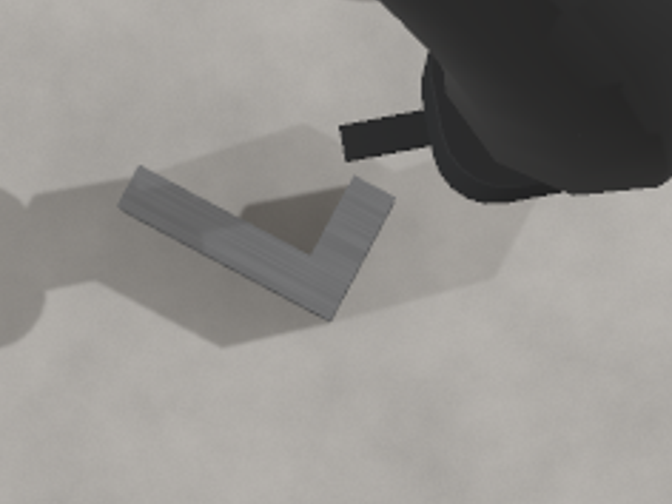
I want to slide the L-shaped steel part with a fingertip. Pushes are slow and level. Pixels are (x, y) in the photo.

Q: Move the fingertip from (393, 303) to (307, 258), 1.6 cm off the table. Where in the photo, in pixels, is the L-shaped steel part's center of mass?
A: (268, 241)

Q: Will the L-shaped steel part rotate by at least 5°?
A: No
